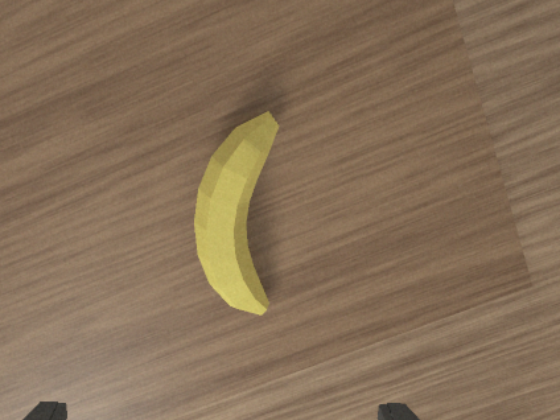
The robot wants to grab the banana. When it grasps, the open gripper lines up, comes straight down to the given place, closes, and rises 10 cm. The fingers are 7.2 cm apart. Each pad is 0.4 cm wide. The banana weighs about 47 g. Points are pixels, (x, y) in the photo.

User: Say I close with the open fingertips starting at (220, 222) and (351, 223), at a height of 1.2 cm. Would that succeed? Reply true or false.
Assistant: false
